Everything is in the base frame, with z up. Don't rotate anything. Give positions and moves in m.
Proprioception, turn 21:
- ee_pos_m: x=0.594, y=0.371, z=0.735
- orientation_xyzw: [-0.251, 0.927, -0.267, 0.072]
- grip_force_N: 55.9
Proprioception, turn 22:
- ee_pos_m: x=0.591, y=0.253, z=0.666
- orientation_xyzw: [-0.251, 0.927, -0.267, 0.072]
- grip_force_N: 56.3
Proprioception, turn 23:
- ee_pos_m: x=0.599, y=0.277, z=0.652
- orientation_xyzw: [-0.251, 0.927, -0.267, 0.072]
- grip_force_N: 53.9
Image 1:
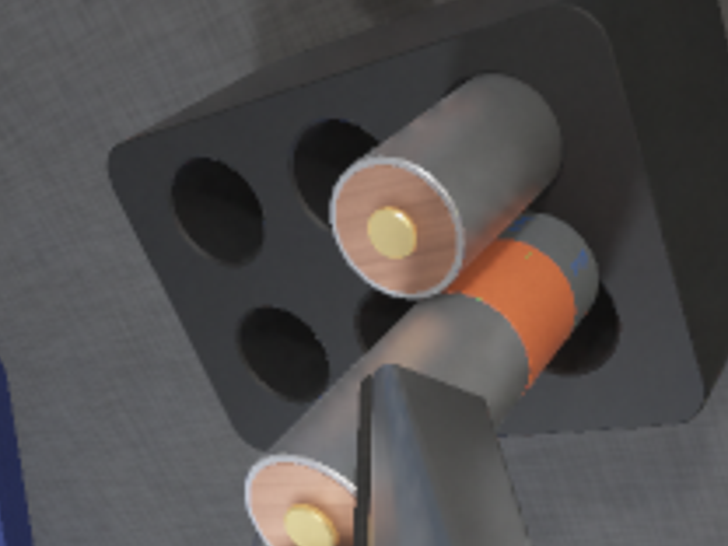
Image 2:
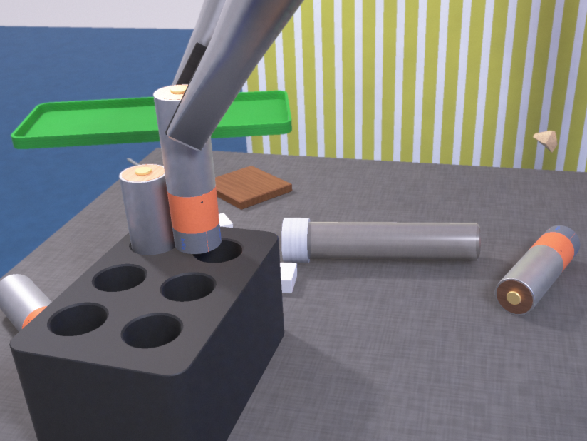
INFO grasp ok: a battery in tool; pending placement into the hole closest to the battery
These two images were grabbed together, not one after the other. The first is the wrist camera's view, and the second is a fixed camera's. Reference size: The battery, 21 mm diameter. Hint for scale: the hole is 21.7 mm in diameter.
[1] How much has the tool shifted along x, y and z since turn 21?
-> x=0.005, y=-0.094, z=-0.083
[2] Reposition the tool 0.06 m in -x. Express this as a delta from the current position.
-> x=-0.060, y=0.000, z=0.000
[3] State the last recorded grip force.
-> 53.9 N
